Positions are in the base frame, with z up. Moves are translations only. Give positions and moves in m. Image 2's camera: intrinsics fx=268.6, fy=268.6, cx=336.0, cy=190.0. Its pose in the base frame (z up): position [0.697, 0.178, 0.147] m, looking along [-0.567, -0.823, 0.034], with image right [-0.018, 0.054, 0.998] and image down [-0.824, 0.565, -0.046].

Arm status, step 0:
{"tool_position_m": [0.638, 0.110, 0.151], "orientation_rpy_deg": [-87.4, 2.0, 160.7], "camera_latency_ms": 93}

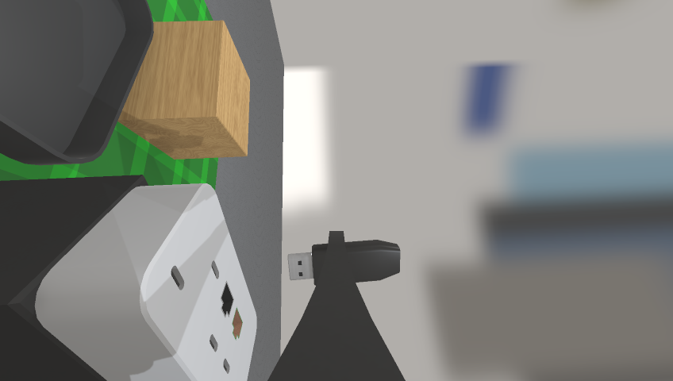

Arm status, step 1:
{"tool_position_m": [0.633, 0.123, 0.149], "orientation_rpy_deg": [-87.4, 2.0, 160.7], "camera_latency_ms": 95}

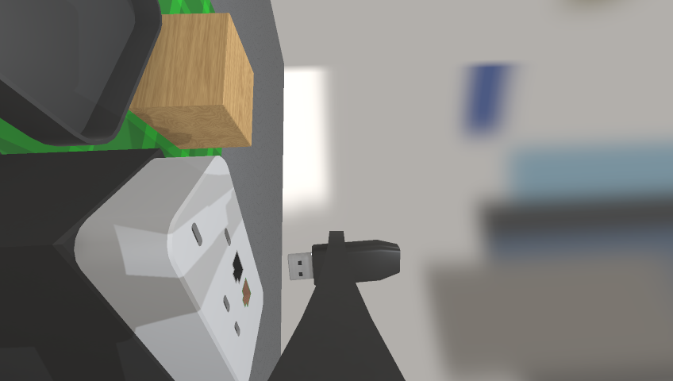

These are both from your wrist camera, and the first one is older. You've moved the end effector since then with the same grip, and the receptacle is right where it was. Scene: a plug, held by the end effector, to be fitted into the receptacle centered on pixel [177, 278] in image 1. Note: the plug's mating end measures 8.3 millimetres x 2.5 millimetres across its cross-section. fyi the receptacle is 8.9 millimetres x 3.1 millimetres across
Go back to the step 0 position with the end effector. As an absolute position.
[0.638, 0.110, 0.151]
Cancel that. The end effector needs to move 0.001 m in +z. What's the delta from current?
[0.000, 0.000, 0.001]
